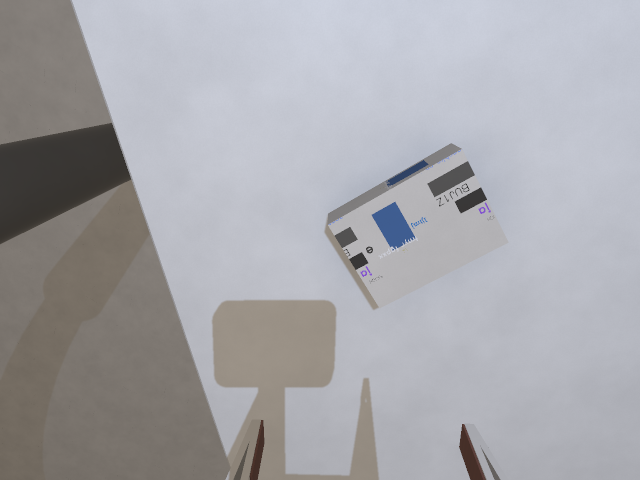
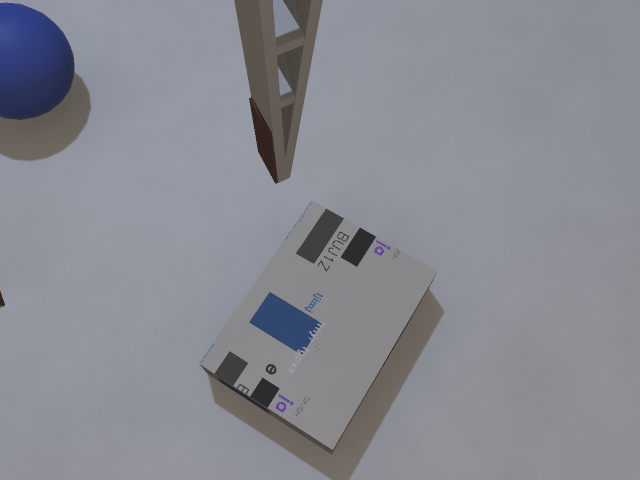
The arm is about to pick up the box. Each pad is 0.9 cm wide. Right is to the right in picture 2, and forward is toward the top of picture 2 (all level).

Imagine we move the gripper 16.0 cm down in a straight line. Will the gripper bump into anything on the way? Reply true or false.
false
